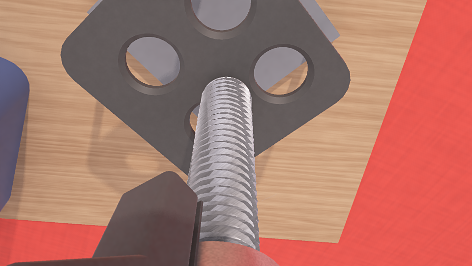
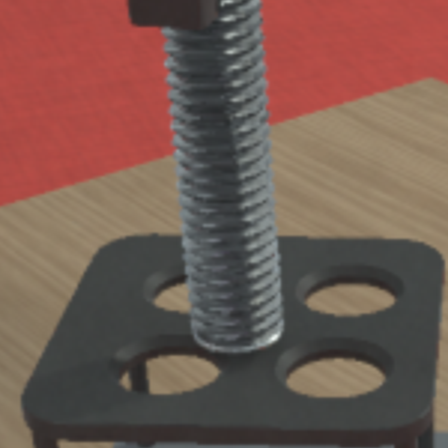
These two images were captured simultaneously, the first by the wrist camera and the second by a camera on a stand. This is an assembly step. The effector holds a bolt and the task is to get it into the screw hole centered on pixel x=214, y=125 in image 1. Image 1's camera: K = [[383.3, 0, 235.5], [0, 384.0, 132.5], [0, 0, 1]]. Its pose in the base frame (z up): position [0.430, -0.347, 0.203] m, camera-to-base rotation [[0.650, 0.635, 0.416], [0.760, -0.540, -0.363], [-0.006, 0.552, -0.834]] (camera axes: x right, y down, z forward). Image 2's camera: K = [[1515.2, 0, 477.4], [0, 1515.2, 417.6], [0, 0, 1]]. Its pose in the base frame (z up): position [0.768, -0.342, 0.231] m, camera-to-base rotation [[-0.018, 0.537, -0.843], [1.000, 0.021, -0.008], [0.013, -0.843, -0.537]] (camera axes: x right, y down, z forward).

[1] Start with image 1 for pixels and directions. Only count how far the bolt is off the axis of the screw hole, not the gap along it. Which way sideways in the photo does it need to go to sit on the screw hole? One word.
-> left
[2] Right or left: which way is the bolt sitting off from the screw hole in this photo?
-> right
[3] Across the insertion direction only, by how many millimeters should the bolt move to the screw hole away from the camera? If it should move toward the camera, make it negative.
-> +15.3 mm
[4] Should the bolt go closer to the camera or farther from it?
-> Farther
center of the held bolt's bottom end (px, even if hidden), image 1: (226, 98)
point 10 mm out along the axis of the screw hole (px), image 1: (212, 138)
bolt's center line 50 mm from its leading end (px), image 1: (221, 181)
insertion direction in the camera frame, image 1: [0.01, -0.55, 0.83]
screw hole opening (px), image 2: (168, 363)
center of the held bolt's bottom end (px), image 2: (238, 333)
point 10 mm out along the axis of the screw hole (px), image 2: (164, 322)
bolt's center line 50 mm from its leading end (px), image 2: (219, 114)
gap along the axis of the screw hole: 3.3 mm
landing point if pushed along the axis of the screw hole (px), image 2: (239, 346)
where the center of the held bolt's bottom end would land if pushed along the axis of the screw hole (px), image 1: (226, 94)
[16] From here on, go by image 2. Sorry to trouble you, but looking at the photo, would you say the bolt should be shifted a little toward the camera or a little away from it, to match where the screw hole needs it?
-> toward
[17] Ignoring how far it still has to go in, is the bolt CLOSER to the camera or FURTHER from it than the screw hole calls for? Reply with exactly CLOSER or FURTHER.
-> FURTHER
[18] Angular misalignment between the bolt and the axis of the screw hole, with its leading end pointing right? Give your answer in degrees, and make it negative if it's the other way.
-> 0
